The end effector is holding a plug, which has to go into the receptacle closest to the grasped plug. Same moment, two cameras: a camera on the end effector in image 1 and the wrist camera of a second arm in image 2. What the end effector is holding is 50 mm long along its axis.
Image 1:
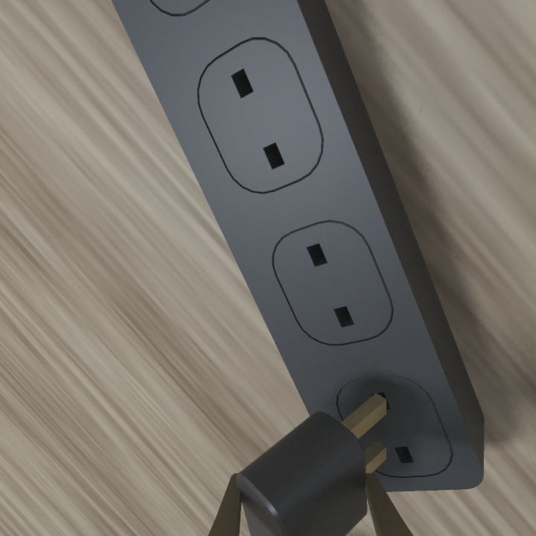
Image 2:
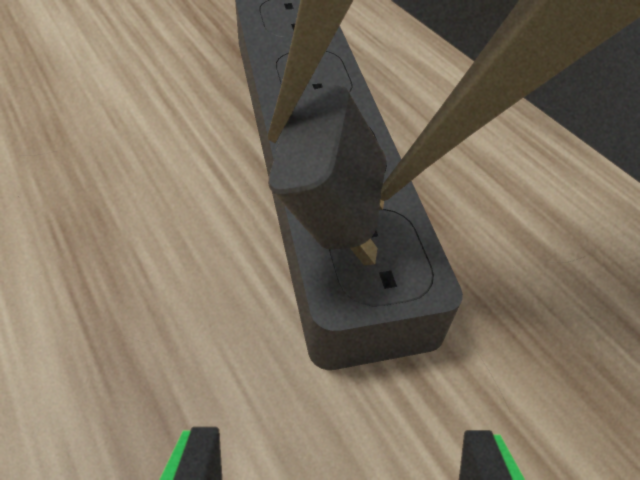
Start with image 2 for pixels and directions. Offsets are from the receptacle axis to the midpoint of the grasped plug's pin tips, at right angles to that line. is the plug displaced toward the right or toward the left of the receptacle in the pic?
toward the left

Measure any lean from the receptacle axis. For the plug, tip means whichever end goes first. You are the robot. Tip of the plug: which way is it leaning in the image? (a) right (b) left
a

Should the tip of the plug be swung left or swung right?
It should be swung left.

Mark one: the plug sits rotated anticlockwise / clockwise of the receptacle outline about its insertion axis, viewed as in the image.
clockwise

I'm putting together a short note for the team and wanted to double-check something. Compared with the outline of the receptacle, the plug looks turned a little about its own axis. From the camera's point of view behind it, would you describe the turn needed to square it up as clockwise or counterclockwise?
Counterclockwise

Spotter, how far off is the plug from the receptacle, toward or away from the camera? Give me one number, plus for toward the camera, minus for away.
-5.3 mm

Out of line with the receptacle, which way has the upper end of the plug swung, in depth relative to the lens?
Toward the lens

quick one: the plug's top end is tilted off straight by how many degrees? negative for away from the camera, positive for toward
+11°

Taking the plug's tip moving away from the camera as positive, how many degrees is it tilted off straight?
11°
